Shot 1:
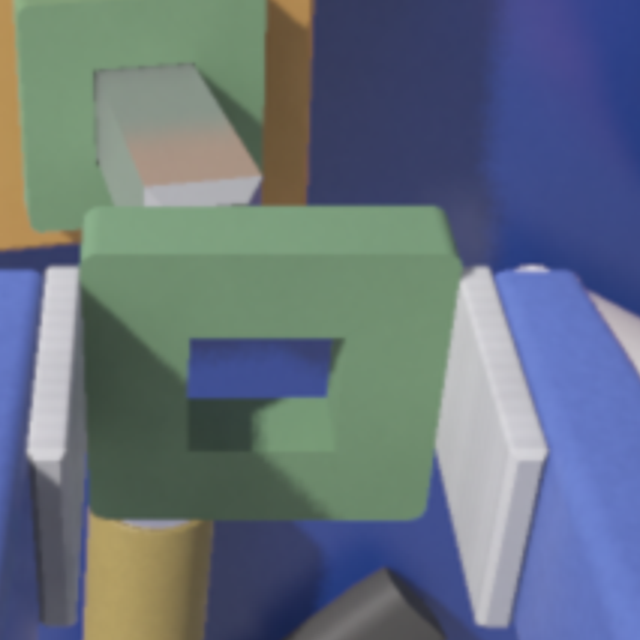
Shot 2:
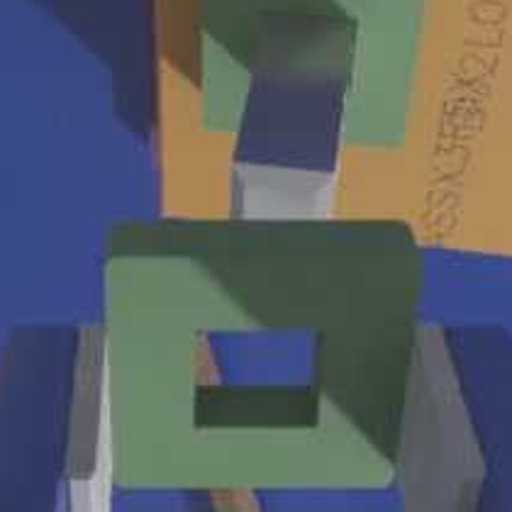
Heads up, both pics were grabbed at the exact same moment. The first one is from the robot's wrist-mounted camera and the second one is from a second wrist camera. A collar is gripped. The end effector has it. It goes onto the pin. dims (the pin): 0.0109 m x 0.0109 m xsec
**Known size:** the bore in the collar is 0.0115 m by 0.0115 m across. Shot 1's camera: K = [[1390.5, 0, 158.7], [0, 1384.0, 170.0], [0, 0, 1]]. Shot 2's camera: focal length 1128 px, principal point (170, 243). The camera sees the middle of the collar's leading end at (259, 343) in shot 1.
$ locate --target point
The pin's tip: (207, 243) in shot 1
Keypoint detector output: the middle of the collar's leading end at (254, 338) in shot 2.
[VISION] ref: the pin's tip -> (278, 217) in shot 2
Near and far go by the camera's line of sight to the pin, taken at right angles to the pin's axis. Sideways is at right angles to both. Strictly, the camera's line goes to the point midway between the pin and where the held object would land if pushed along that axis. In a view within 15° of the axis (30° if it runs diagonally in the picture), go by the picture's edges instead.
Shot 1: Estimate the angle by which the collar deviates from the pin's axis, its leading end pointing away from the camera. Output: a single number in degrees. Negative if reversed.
-4

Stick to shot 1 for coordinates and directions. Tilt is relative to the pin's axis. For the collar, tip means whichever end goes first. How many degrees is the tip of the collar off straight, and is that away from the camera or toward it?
4°, toward the camera

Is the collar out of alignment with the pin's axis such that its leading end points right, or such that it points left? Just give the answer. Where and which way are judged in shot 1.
Right

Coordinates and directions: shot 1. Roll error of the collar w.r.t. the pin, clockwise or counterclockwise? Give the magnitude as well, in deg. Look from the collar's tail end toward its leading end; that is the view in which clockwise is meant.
0°

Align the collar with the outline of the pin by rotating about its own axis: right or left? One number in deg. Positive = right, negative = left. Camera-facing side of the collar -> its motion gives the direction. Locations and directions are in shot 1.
0

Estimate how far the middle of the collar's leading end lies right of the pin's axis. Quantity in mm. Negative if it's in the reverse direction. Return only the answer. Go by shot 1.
0.2

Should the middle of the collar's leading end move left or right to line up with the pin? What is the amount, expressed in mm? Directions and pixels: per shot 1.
Left, 0.2 mm
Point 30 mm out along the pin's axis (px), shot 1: (298, 431)
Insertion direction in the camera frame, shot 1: [-0.19, -0.41, 0.90]
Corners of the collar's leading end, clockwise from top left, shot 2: (107, 218), (413, 218), (381, 443), (115, 443)
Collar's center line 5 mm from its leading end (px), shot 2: (257, 372)
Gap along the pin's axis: 17.8 mm
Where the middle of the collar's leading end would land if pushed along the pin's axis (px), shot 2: (276, 217)
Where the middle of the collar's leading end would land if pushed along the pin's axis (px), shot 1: (210, 242)

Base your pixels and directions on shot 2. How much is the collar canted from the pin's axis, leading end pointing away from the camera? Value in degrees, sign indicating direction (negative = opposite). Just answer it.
10

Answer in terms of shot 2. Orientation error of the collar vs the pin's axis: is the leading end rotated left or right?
Left

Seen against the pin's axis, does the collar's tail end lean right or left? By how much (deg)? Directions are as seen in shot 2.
Right, 10°
